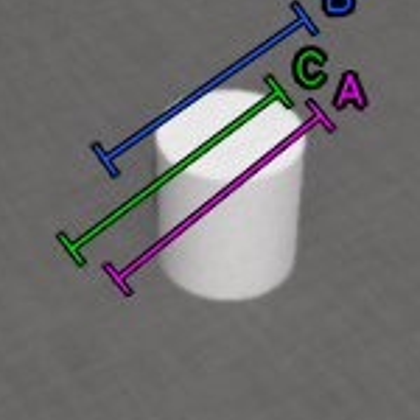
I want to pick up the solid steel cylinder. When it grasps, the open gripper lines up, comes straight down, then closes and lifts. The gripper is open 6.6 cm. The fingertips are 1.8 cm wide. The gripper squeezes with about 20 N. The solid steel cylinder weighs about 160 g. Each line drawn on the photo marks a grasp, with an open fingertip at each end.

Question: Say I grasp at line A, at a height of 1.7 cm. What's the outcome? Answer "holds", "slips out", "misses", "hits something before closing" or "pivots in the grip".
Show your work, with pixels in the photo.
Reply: Open fingertips: [117, 279] and [320, 115]
Way in: clear.
The fingers overlap it by 1.4 cm from their tips.
Width at the pads: 2.8 cm
Once gripped, the pads press on it head-on.
Weight: about 160 g
Center of mass: [228, 194], 0.0 cm horizontally from the middle of where it's gripped
The pads can hold that.
Answer: holds
